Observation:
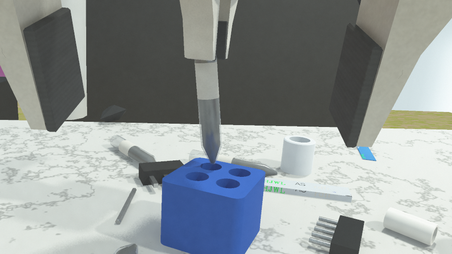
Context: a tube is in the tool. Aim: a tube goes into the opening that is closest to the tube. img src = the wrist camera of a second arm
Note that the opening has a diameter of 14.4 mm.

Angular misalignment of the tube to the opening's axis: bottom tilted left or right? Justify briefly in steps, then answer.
Bottom at (212, 163)
50 mm back along its center line: (207, 88)
If it were straight, that would be at (217, 88)
The difference has a component of 10.1 px left
At about 1.61 px/mm, that's 10.1 / 1.61 = 6.3 mm
Its upper end leans asin(6.3 / 50) = 7° that way, so its bottom points right
So: right
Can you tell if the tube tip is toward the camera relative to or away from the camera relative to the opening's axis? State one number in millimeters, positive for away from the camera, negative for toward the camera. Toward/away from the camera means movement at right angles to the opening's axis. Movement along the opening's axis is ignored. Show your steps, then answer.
Bottom at (212, 163), opening at (210, 166)
Gap along the axis ≈ 2.4 mm
Pushed straight in, it lands at (212, 166)
Its miss has a component of 0.4 px toward the camera
Scale that way ≈ 0.53 px/mm
Offset = 0.4 / 0.53 = 0.8 mm
So: -0.8
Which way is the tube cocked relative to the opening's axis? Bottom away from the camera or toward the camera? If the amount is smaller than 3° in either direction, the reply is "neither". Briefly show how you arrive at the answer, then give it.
If it were straight, the tube would be seen about 70° from end-on
It's seen about 69° from end-on
Its upper end leans 70 - 69 = 1° toward the camera, so its bottom points away from the camera
So: neither
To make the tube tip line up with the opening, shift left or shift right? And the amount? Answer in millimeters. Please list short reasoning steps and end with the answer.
Bottom at (212, 163), opening at (210, 166)
Gap along the axis ≈ 2.4 mm
Pushed straight in, it lands at (212, 166)
Its miss has a component of 1.8 px right
Scale that way ≈ 1.51 px/mm
Offset = 1.8 / 1.51 = 1.2 mm
So: left, 1.2 mm
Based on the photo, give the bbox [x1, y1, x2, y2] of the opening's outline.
[200, 162, 221, 170]
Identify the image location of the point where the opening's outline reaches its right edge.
(221, 167)
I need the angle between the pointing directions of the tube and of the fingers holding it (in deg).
7°
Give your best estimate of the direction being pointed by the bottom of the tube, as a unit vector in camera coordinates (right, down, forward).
[0.06, 0.96, 0.26]
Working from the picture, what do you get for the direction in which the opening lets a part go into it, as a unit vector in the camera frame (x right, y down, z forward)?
[-0.07, 0.97, 0.24]
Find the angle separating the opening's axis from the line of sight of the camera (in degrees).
69°
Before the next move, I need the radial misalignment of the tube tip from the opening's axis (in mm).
1.4 mm
